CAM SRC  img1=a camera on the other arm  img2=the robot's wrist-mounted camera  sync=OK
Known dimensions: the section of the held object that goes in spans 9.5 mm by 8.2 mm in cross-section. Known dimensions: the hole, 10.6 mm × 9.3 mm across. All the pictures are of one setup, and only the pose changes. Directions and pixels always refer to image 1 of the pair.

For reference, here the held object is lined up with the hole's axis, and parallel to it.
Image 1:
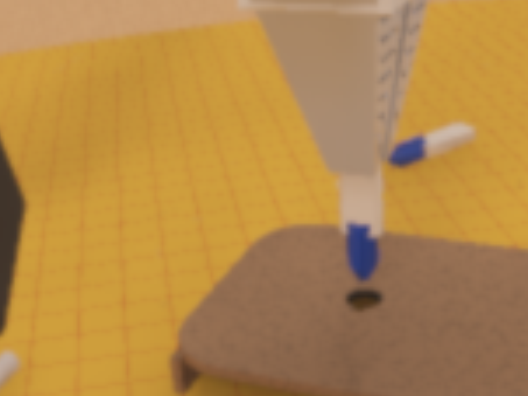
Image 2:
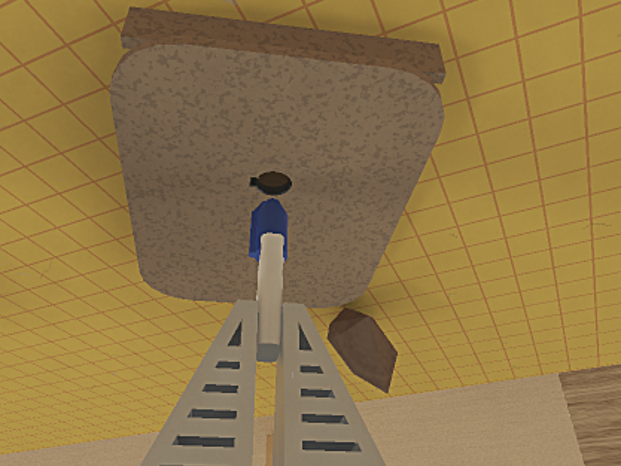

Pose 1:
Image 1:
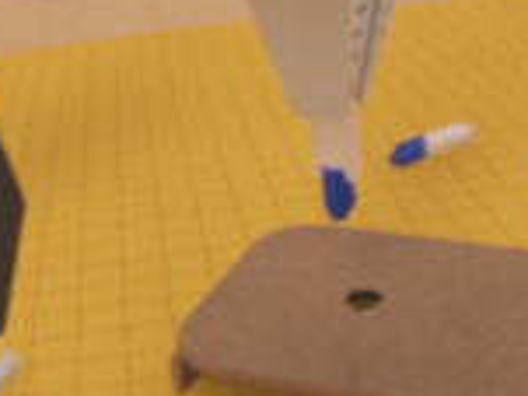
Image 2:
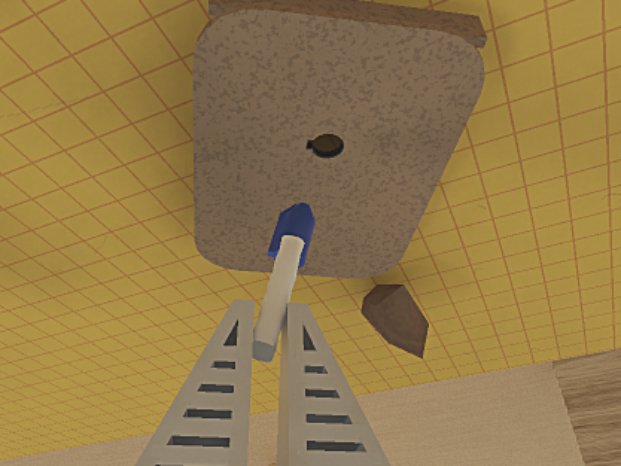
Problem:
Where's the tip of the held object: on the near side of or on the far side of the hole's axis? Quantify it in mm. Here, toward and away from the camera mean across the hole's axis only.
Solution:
Near side, 7 mm
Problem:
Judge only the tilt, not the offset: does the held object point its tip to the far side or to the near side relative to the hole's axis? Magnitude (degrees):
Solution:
Far side, 14°
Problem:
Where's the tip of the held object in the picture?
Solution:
(340, 216)
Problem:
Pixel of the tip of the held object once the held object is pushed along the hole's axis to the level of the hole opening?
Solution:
(344, 312)
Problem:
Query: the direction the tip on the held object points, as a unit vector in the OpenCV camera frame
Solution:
[0.10, 0.73, 0.67]

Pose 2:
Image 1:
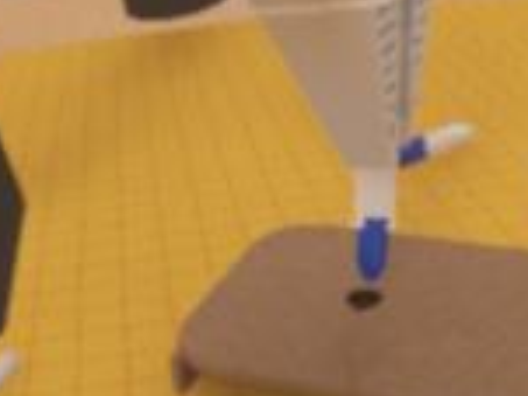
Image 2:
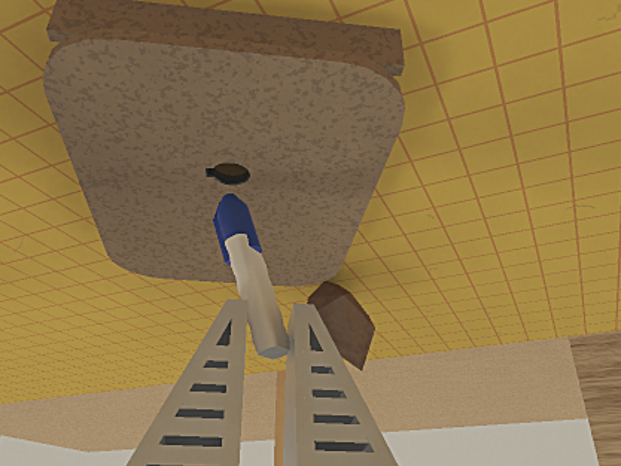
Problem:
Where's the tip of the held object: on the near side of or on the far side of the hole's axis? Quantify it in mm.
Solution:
Near side, 1 mm
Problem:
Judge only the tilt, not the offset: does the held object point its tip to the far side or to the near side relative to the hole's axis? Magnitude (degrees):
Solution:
Near side, 18°
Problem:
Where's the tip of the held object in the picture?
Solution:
(369, 279)
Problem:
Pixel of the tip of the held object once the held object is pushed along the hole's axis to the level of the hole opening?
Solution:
(370, 299)
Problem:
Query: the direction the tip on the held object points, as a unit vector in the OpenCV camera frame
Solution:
[-0.04, 0.98, 0.20]

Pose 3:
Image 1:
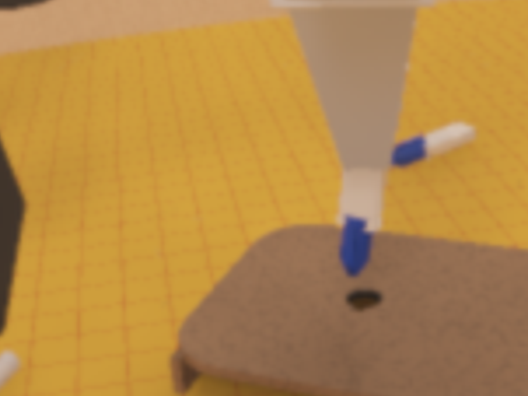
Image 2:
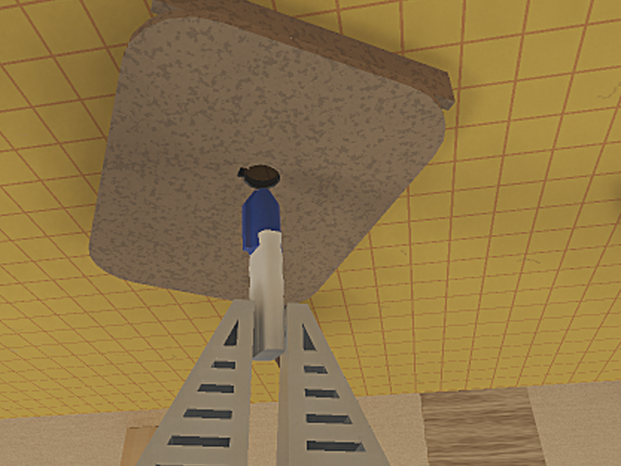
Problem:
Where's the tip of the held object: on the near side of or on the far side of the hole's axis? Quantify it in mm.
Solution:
Far side, 1 mm
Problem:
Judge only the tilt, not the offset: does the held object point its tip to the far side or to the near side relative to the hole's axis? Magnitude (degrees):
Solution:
Near side, 4°
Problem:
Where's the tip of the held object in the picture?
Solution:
(352, 273)
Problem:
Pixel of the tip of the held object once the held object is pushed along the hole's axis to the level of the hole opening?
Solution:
(353, 297)
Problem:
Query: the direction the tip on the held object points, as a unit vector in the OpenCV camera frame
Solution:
[-0.08, 0.90, 0.43]
